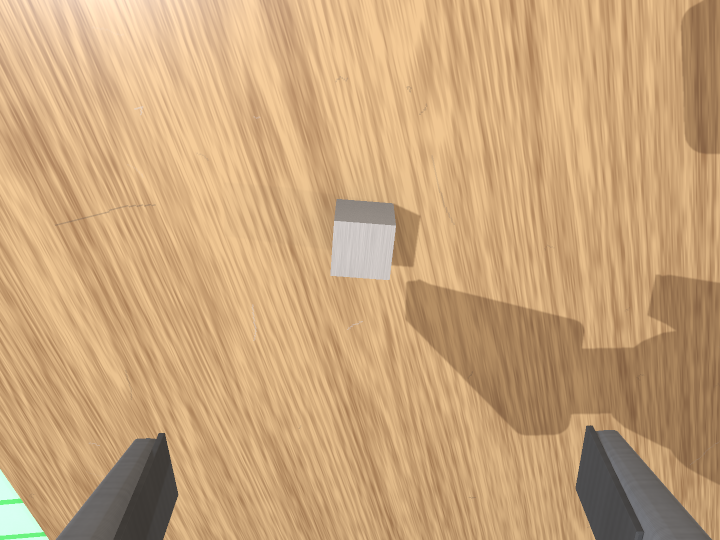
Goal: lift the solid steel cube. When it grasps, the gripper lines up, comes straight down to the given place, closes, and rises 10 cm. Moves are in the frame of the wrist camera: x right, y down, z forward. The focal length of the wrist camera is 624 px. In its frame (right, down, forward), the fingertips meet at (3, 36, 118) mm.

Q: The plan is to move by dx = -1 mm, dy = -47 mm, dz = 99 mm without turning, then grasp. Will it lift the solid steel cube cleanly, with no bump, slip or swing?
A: Yes

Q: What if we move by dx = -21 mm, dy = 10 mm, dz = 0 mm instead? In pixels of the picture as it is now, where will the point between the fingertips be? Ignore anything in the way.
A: (263, 515)

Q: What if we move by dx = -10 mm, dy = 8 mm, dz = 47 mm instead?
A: (332, 437)

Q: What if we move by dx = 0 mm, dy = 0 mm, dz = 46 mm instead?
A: (370, 406)

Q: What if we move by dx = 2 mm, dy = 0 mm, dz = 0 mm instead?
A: (384, 460)

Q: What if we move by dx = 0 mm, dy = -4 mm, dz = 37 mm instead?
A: (371, 397)

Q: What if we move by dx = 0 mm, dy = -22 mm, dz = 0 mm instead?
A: (375, 346)

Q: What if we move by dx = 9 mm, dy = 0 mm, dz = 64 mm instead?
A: (399, 393)

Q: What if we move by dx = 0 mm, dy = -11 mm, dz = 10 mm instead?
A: (373, 392)
